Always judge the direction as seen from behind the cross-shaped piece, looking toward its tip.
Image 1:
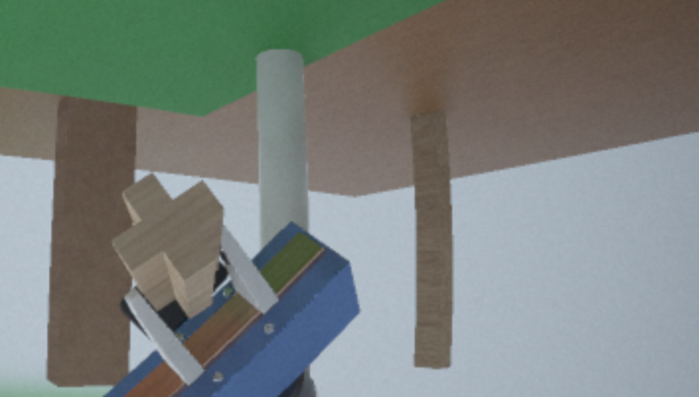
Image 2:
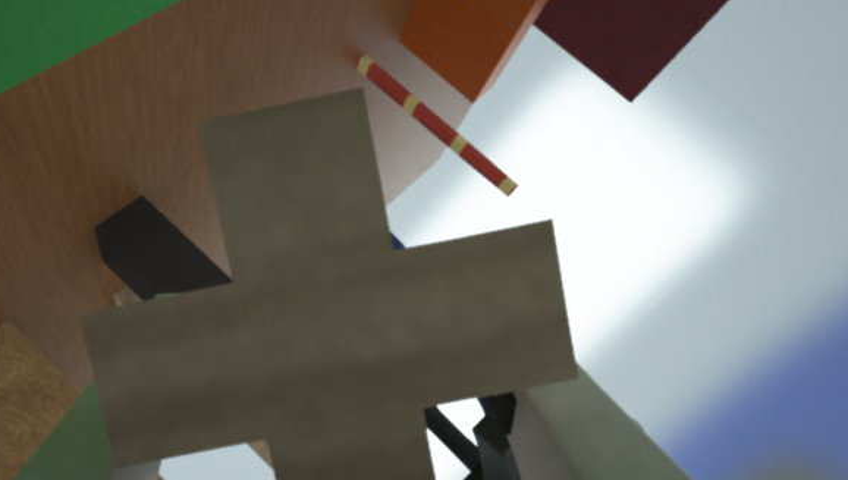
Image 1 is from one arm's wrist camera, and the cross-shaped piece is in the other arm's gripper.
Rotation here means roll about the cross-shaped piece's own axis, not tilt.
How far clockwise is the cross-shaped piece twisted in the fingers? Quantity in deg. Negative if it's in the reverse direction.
-9

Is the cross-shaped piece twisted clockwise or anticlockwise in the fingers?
Anticlockwise
